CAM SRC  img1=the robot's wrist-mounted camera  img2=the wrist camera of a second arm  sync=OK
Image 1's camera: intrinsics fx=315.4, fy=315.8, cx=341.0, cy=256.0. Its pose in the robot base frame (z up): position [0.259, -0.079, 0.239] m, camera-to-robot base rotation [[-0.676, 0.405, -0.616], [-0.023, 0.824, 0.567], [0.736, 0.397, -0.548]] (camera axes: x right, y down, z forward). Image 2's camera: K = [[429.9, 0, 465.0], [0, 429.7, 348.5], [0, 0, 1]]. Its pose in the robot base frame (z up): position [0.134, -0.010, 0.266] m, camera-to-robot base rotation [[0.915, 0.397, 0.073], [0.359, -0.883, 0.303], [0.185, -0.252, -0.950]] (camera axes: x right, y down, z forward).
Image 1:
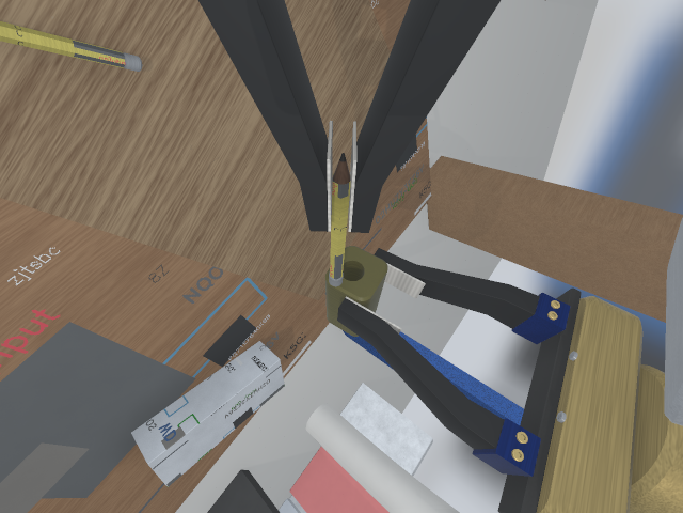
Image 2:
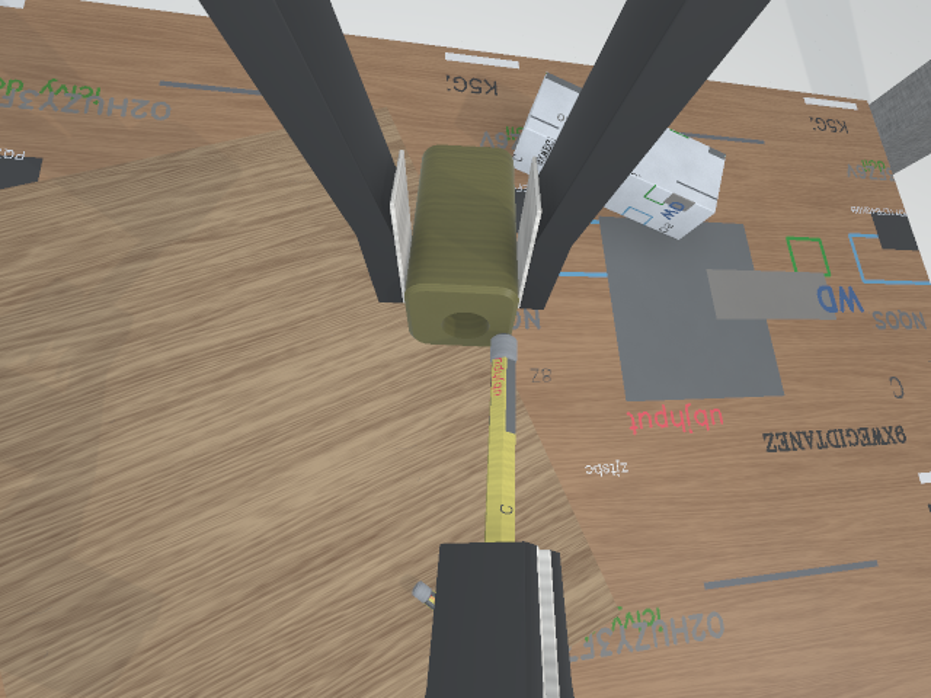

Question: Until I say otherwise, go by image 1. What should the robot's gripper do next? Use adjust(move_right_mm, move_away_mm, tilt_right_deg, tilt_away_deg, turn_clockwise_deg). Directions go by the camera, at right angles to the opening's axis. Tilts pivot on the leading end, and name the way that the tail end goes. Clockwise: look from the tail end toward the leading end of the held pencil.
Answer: adjust(9.6, 8.6, -1, -2, 0)

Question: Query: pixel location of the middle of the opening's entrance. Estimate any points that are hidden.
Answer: (352,270)

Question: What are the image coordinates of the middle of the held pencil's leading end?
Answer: (335,281)

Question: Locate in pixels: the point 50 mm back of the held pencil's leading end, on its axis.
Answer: (338,225)

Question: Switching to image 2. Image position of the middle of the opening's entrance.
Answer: (465,326)

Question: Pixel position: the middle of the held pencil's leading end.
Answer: (503,338)

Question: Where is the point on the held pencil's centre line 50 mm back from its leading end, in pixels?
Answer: (500,506)

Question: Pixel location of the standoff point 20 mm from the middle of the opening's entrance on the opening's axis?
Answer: (463,386)

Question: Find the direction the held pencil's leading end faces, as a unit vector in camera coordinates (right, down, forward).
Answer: [0.06, -0.86, 0.51]

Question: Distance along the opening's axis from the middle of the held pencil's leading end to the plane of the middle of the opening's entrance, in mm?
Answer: 1.0 mm

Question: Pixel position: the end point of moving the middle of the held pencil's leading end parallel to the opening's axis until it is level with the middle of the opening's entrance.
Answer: (503,335)

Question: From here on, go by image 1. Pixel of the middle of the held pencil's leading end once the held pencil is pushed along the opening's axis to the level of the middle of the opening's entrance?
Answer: (335,282)
